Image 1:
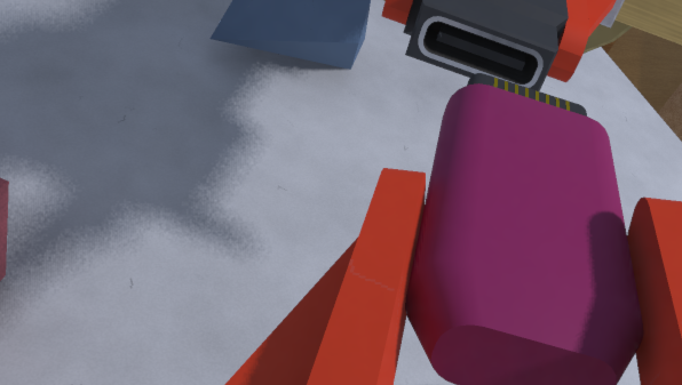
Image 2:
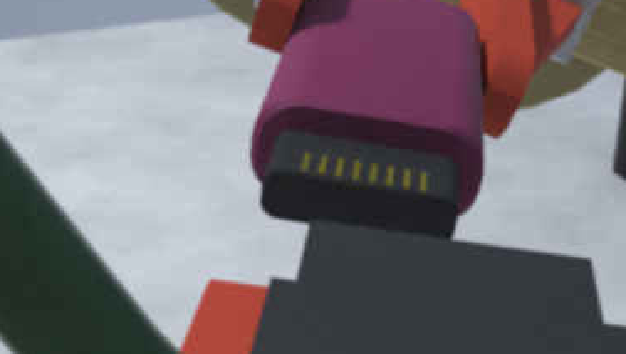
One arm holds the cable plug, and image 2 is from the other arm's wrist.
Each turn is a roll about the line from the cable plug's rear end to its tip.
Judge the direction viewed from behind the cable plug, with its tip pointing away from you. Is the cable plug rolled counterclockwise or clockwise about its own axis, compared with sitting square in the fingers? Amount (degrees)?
12° clockwise
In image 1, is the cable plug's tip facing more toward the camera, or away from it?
away
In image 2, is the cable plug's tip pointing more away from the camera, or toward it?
toward
